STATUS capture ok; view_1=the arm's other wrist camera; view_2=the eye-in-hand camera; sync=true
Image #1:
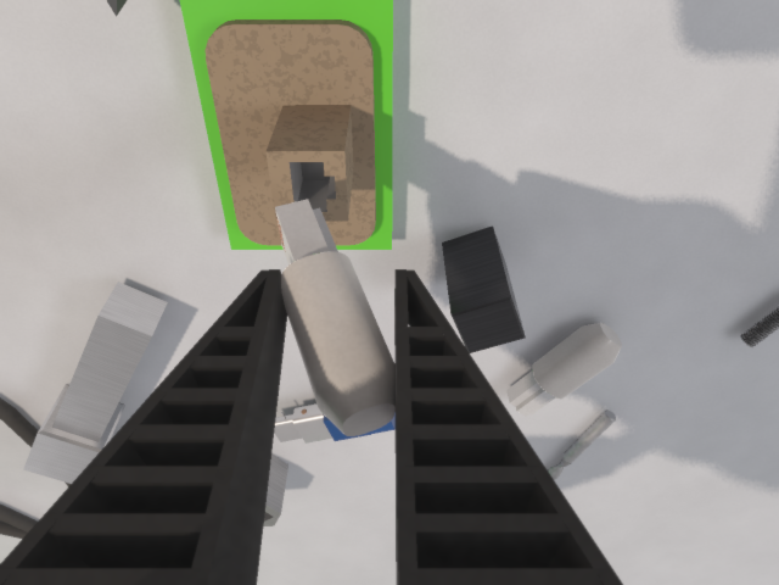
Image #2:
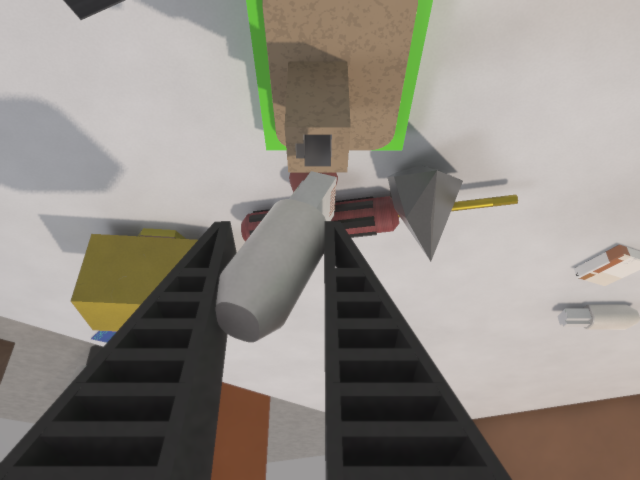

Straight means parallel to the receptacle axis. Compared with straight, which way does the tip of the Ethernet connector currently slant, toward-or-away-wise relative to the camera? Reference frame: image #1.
Toward the camera
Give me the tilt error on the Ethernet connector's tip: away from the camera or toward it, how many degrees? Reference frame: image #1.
Toward the camera, 10.4°
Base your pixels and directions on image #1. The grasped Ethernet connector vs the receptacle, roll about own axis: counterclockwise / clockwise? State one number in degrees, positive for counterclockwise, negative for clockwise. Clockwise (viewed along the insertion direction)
1.0
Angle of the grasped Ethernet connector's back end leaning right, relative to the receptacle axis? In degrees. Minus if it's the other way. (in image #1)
24.7
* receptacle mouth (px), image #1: (308, 187)
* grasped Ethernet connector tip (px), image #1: (294, 222)
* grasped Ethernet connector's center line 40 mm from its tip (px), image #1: (359, 393)
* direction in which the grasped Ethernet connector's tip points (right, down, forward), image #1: [-0.36, -0.78, 0.52]
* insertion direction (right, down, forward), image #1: [0.00, -0.63, 0.78]
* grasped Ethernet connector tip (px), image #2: (323, 193)
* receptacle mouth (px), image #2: (317, 151)
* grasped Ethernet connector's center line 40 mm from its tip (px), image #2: (250, 303)
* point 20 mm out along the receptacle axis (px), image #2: (317, 211)
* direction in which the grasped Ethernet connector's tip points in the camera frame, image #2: [0.36, -0.60, 0.72]
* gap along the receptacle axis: 14.2 mm
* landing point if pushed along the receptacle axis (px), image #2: (323, 151)
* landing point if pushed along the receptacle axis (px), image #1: (302, 187)
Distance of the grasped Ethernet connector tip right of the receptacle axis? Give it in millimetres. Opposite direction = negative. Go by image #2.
1.4
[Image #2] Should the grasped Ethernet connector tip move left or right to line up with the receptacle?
left
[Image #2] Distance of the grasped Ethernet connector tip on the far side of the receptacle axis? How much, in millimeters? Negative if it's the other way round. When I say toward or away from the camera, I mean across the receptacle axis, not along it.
0.0
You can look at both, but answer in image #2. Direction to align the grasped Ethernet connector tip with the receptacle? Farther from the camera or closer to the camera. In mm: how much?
0.0 mm
